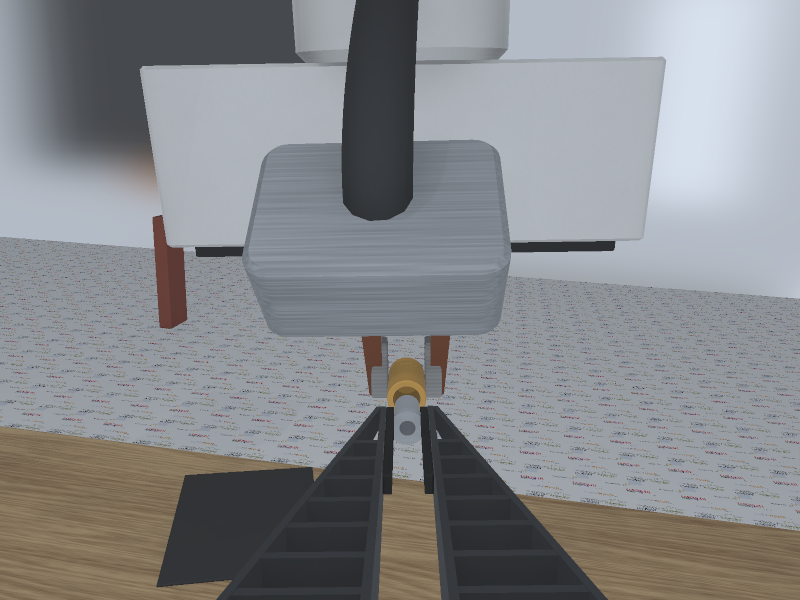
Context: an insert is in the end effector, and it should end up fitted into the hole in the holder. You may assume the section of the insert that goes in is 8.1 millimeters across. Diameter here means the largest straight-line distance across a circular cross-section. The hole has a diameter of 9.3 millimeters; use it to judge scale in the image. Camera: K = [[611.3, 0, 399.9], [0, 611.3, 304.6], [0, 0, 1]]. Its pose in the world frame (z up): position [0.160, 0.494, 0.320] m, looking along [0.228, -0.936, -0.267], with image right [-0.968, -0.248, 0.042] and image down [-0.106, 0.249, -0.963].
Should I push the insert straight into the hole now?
Yes. It's lined up and straight, so push it straight in.
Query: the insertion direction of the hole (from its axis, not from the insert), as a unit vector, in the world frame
[0.24, -0.97, -0.02]
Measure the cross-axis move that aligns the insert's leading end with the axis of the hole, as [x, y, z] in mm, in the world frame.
[0.1, 0.0, 0.2]
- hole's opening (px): [406, 399]
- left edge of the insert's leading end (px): [394, 406]
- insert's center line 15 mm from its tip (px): [407, 426]
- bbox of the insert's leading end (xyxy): [394, 395, 419, 417]
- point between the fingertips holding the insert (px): [407, 414]
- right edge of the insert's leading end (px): [419, 406]
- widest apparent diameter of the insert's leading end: 25 px
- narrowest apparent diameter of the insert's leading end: 23 px
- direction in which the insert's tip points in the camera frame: [0.00, -0.25, 0.97]
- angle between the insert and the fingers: 0.0°
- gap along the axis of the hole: 5.5 mm
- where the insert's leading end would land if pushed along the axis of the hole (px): [407, 399]
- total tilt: 0.1°
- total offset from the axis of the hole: 0.2 mm
